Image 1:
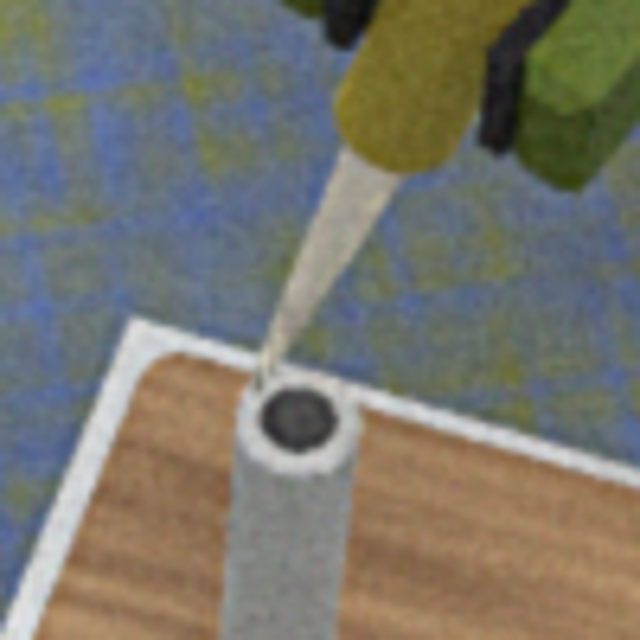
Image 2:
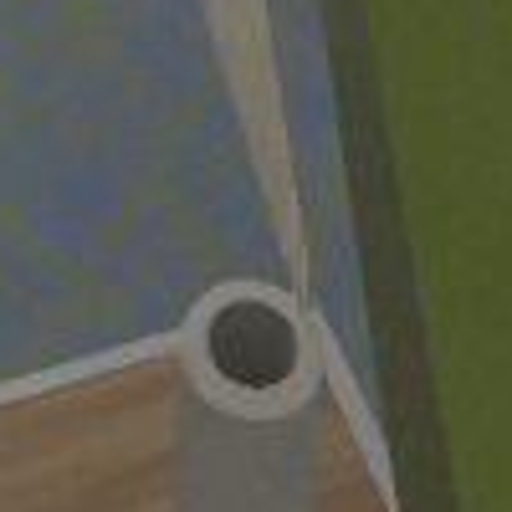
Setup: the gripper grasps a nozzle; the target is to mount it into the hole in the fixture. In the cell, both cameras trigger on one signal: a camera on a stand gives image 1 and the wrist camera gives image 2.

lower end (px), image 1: (253, 388)
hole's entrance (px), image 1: (298, 419)
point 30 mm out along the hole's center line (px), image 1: (321, 197)
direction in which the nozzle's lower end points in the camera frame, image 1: [-0.24, 0.41, 0.88]
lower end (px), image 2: (307, 307)
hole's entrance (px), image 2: (252, 343)
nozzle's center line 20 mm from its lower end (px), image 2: (256, 98)
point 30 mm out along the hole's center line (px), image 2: (276, 14)
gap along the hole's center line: 2.1 mm
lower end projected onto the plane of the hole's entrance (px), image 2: (305, 328)
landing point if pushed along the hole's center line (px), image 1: (252, 403)

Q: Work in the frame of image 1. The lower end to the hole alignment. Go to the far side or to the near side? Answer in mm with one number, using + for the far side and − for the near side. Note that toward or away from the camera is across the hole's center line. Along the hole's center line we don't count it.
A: -1.0

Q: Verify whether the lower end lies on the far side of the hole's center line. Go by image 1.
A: yes

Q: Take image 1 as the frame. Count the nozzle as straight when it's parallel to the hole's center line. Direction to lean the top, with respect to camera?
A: Away from the camera.

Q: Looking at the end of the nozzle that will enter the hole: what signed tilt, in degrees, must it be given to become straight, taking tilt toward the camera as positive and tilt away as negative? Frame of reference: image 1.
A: 7°

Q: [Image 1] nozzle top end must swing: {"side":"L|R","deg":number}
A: {"side":"L","deg":10}

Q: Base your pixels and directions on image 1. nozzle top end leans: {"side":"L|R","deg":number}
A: {"side":"R","deg":10}
